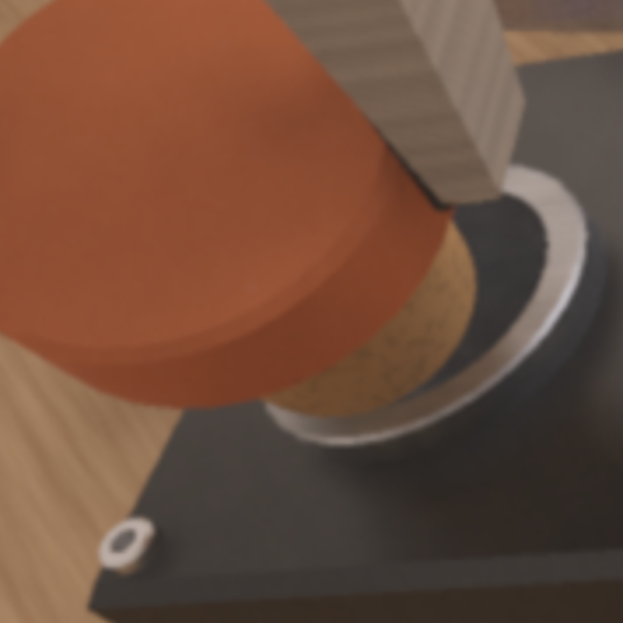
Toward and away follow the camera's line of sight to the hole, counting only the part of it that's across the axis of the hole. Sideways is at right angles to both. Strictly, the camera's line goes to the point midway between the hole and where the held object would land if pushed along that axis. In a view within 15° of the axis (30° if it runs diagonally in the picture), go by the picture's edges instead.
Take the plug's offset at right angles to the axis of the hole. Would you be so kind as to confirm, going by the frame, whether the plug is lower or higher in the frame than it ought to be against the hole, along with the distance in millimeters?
Lower, 5.3 mm
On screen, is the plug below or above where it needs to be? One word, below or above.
below
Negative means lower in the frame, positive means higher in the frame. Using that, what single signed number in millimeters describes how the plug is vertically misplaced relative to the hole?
-5.3 mm
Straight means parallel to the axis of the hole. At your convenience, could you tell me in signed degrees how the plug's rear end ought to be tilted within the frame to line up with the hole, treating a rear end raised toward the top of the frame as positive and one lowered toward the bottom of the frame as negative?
+2°
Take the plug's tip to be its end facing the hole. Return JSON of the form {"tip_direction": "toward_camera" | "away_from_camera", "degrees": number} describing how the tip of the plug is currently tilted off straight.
{"tip_direction": "away_from_camera", "degrees": 17}
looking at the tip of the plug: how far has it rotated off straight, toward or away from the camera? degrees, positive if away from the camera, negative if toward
+17°
